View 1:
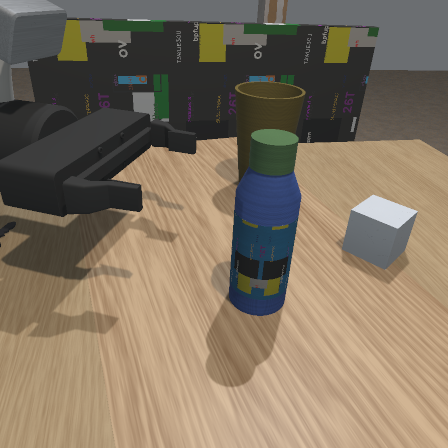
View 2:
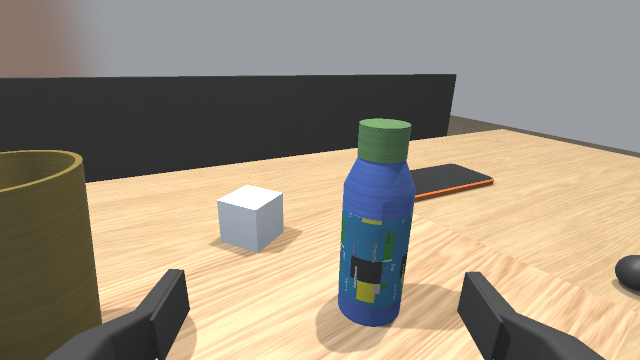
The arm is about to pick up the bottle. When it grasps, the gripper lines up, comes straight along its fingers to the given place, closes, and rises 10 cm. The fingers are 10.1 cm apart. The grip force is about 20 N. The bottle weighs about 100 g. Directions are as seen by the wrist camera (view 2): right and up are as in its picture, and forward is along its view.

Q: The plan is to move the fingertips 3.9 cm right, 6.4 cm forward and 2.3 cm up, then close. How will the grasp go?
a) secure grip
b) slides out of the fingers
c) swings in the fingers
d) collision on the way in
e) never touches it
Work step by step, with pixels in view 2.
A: Open fingertips: (302, 210) and (480, 212)
Their height above the table: 7.6 cm
Way in: clear.
The fingers overlap it by 0.8 cm from their tips.
They meet a corner or a slope.
That's too steep for friction to hold.
Answer: b
